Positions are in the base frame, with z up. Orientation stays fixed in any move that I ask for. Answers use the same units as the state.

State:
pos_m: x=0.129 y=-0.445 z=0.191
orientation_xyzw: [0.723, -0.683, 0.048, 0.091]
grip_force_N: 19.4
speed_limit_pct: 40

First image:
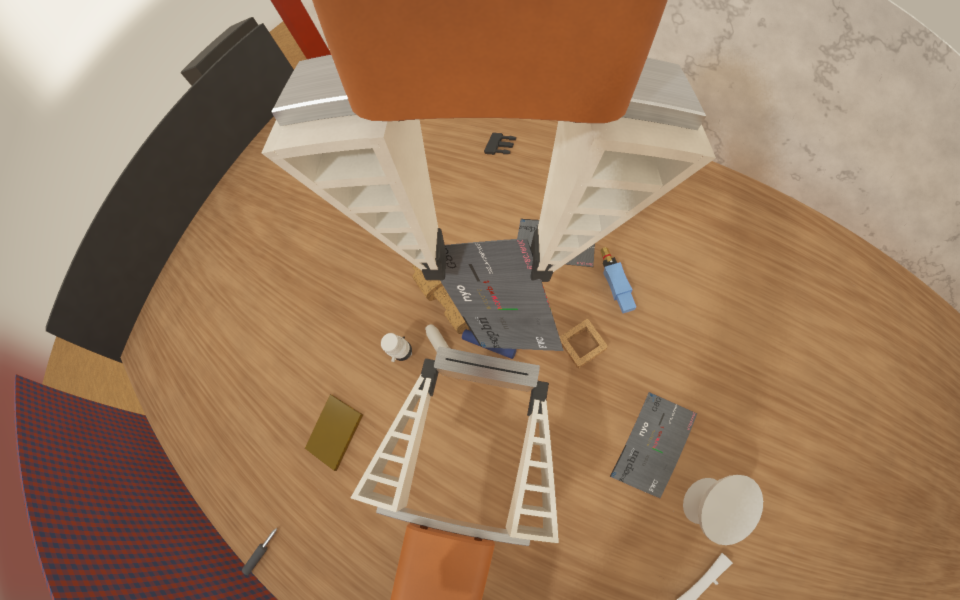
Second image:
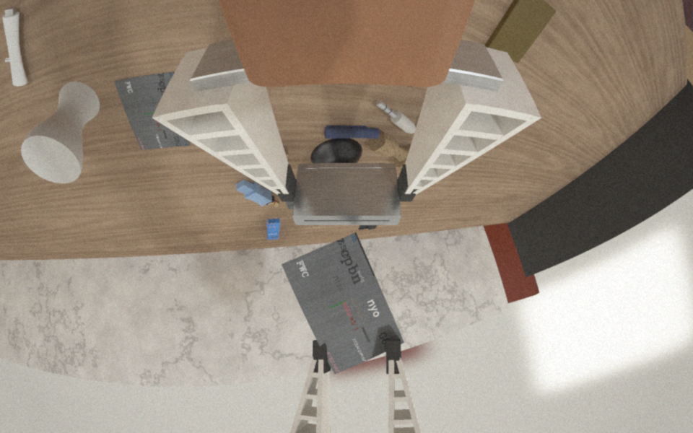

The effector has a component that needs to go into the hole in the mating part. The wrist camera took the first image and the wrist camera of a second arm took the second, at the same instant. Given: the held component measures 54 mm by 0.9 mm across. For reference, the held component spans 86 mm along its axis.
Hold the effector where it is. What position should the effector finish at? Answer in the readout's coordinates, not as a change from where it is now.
x=0.129 y=-0.445 z=0.191
